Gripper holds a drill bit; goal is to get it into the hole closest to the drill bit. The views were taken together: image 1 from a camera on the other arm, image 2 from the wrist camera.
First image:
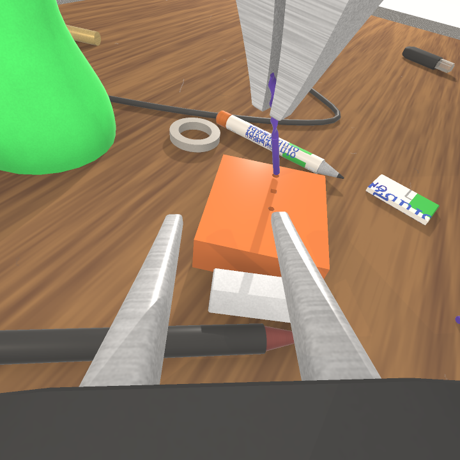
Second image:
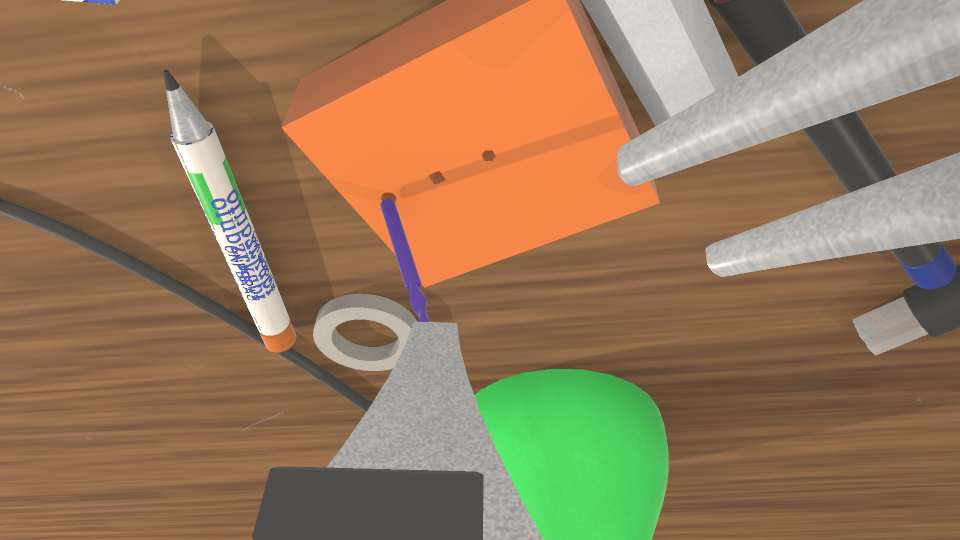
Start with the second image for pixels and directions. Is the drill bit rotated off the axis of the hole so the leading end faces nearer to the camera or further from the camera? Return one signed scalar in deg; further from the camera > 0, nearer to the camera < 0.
0
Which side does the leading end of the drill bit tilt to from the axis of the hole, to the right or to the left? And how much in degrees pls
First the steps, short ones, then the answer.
Leading end at x=387, y=203
30 mm back along its center line: x=421, y=310
If it were straight, that would be at x=367, y=307
The difference has a component of 53.6 px to the right
At about 5.26 px/mm, that's 53.6 / 5.26 = 10.2 mm
Its tail end leans asin(10.2 / 30) = 20° that way, so its leading end points to the left
Final answer: 20° left
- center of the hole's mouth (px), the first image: x=275, y=175
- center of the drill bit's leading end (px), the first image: x=276, y=172
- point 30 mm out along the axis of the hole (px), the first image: x=291, y=120
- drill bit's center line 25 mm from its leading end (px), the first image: x=274, y=135
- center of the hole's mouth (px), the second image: x=388, y=198
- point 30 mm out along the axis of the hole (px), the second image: x=369, y=301
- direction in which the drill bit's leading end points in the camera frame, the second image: [-0.30, -0.75, 0.59]
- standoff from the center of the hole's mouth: 1.6 mm
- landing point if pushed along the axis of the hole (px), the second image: x=388, y=198
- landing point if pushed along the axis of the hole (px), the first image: x=275, y=175
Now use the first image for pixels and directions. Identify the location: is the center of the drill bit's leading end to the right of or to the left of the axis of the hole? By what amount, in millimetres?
0.1 mm right
